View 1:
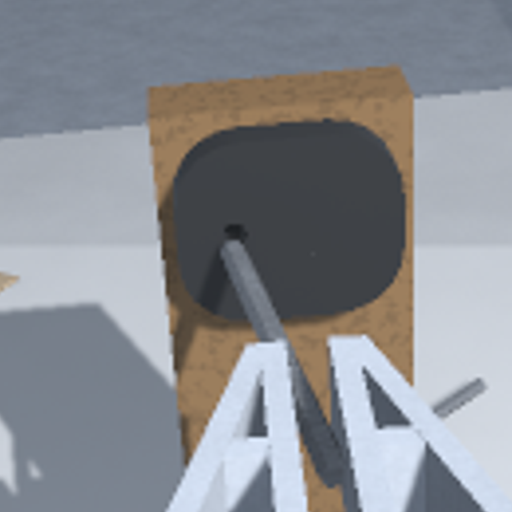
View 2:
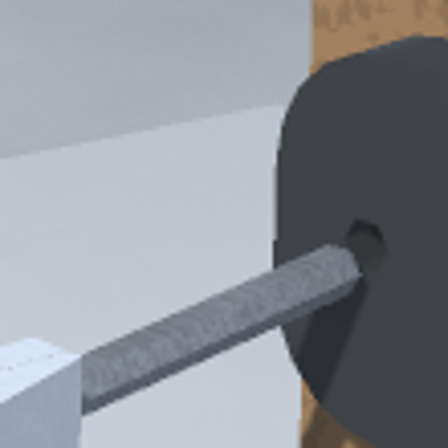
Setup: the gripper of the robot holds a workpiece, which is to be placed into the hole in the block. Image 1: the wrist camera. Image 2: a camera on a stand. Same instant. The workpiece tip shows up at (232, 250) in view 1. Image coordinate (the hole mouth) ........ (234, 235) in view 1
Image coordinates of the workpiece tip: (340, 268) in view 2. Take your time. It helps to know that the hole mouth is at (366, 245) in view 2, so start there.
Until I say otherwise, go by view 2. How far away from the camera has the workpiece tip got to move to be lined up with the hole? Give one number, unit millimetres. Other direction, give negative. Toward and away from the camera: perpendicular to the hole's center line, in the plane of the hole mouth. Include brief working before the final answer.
View 2: tip at (340, 268), hole at (366, 245)
View 1: tip at (232, 250), hole at (234, 235)
Let g be the gap along the axis, d the offset away from view 2's camera, and s the offset downward in view 2
s ≈ 0.9 mm
In view 2 it looks 2.3 mm out along the axis: 0.69 g + 0.72 d = 2.3
In view 1 it looks -0.6 mm across the axis (right is positive): -0.9 d + 0.43 s = -0.6
Solving: g = 2.2 mm, d = 1.1 mm
Answer: -1.1
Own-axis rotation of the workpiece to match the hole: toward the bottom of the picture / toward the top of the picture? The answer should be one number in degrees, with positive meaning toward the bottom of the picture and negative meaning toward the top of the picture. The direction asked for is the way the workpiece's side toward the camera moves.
0
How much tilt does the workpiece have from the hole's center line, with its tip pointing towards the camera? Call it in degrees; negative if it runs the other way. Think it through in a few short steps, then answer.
If it were straight, the workpiece would be seen about 44° from end-on
It's seen about 37° from end-on
Its back end leans 44 - 37 = 7° nearer to the camera, so its tip points further from the camera
Answer: -7
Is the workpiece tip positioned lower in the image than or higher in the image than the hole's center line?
lower
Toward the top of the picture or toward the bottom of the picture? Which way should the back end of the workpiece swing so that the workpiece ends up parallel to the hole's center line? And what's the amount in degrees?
up, 3°
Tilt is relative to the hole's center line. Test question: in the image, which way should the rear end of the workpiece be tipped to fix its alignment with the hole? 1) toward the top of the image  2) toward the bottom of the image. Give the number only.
1
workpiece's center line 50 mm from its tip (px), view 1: (317, 436)
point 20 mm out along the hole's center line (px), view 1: (244, 301)
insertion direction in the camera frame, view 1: [-0.06, -0.50, 0.86]
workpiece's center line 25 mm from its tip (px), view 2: (130, 363)
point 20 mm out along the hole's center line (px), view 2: (171, 313)
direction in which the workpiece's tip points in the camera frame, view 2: [0.64, -0.16, 0.75]
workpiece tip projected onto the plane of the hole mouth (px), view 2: (359, 261)
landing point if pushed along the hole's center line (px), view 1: (231, 244)
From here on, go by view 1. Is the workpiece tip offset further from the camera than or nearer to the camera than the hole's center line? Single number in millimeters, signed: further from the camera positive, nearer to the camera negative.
1.3
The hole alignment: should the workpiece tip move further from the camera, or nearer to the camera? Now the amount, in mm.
nearer, 1.3 mm
